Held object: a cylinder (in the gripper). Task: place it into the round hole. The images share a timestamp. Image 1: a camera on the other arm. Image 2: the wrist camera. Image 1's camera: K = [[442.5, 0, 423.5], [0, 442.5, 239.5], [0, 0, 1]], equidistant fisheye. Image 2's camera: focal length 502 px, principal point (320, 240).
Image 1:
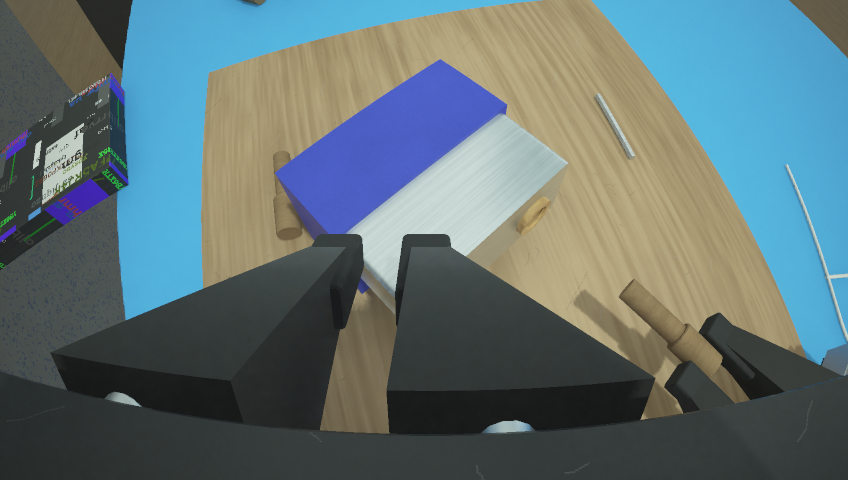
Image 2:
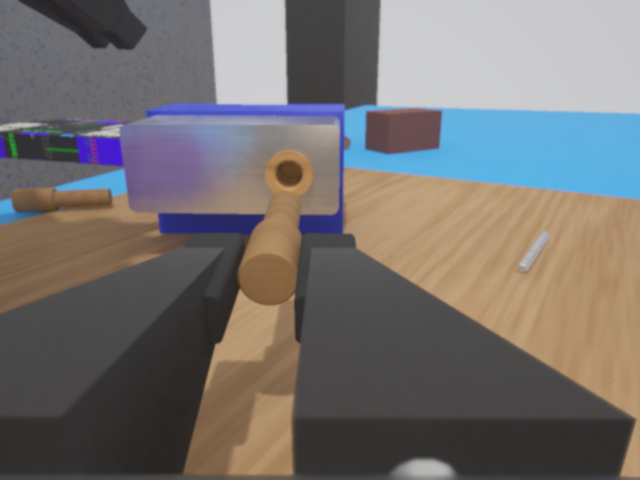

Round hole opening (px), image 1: (536, 218)
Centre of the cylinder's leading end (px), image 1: (626, 288)
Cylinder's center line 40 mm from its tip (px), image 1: (701, 358)
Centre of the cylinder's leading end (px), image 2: (285, 206)
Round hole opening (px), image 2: (288, 175)
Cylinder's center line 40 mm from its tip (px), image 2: (270, 267)
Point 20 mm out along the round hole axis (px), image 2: (282, 188)
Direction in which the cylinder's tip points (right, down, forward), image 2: [0.01, -0.37, 0.93]
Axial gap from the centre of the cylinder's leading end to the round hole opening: 42.1 mm
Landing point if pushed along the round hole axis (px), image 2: (297, 174)
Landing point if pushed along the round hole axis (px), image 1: (541, 213)
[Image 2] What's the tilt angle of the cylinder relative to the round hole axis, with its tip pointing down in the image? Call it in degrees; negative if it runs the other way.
-2.3
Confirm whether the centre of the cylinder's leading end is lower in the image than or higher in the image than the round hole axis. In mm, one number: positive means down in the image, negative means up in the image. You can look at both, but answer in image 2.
-0.2
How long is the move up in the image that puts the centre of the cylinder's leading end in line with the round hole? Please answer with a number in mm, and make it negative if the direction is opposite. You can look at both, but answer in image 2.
-0.2
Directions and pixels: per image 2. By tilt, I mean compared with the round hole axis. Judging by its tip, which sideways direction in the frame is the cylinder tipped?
Left
